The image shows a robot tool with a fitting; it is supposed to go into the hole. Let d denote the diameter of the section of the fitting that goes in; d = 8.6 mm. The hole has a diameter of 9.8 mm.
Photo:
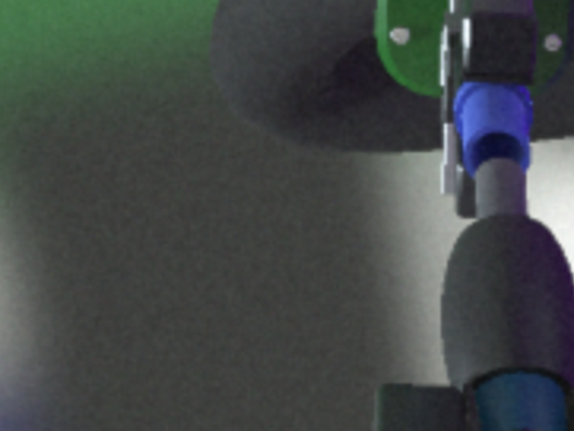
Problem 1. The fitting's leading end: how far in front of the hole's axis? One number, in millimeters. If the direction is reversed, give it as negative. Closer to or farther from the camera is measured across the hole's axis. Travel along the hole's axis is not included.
0
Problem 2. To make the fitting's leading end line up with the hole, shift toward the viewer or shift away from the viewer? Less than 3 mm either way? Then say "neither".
neither
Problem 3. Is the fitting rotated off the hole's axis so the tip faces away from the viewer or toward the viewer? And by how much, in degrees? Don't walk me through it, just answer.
toward, 16°
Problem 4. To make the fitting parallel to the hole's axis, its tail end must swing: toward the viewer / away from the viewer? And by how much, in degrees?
toward, 16°
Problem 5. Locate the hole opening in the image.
[497, 156]
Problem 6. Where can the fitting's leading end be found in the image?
[499, 176]
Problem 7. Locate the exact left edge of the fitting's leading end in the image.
[476, 177]
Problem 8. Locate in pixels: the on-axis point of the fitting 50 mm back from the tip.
[517, 404]
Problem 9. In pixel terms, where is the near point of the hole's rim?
[495, 131]
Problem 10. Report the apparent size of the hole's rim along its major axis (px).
55 px
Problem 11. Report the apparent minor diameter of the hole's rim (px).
49 px
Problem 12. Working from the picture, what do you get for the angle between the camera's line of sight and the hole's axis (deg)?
24°
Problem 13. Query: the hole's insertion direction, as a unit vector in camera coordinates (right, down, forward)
[0.06, -0.58, 0.81]
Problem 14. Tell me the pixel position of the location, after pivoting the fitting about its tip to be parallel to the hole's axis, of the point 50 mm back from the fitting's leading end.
[511, 329]
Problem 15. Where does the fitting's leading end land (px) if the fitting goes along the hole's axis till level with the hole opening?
[497, 155]
